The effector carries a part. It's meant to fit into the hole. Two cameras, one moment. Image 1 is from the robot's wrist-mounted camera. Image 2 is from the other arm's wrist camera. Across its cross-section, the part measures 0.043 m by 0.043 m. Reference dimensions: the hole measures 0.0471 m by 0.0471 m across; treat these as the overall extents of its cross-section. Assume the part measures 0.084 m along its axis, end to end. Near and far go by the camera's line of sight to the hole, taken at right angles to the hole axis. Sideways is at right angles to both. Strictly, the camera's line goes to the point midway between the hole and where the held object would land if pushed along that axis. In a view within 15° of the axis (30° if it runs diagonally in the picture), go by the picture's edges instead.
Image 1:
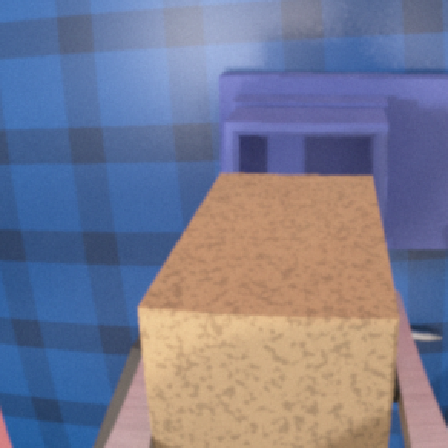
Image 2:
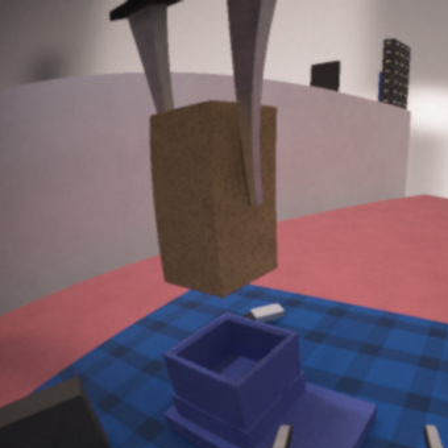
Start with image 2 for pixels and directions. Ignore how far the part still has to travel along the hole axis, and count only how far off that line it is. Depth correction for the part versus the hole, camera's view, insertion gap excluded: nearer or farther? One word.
nearer
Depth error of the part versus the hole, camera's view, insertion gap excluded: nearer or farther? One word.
farther
